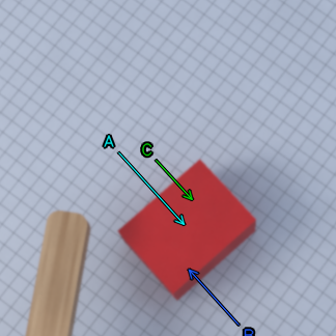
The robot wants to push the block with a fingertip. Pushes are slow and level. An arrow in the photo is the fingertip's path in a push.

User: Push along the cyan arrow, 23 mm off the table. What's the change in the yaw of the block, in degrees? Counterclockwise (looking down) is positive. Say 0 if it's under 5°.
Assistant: 0
